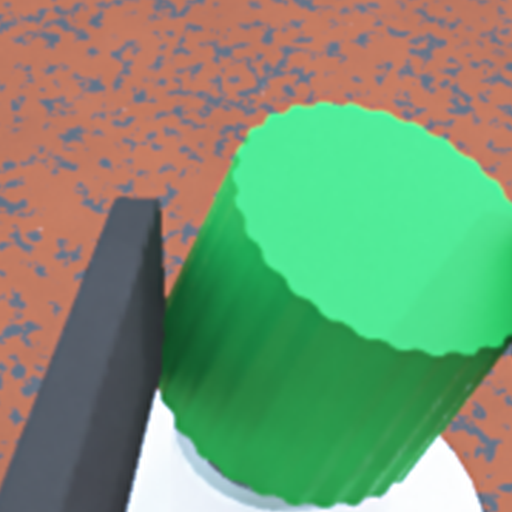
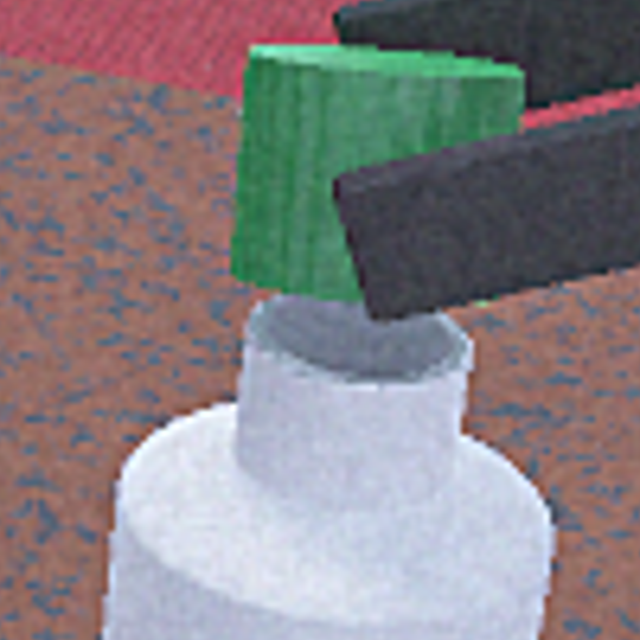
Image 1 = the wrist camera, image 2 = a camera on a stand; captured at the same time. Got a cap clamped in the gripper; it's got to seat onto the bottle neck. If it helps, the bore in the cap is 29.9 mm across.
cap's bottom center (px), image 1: x=293, y=380
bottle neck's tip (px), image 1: x=287, y=415
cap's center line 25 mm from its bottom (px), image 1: x=380, y=239
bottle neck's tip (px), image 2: x=360, y=333
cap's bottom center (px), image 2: x=367, y=283
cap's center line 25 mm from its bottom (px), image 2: x=384, y=83
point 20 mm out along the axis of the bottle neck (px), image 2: x=379, y=190
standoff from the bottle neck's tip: 7 mm
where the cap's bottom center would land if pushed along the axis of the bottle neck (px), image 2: x=360, y=332
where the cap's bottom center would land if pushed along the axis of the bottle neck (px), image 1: x=289, y=416
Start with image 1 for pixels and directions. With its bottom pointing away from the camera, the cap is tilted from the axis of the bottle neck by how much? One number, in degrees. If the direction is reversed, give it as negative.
-2
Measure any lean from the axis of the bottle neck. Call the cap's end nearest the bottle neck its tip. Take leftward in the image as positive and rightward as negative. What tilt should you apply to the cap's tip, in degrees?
-18°
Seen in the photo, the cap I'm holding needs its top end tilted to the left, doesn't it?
Yes
